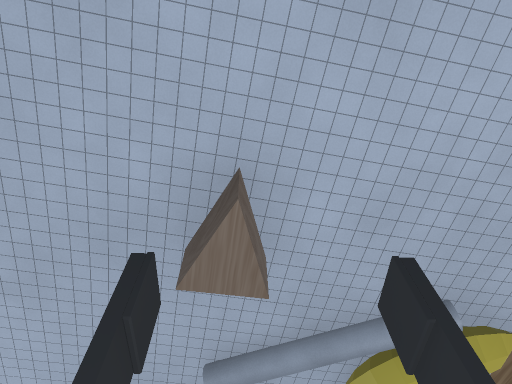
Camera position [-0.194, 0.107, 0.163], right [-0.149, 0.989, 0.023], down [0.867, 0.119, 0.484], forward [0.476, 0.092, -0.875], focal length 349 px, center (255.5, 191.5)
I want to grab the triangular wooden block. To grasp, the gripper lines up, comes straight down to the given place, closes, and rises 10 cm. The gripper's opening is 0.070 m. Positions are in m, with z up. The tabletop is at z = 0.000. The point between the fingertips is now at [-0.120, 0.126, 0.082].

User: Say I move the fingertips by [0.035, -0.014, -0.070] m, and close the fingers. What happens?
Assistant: It's held firmly, and lifts cleanly.

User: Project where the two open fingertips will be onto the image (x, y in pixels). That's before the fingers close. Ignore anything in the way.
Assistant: [160, 232] and [293, 235]

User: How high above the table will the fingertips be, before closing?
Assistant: 0.012 m
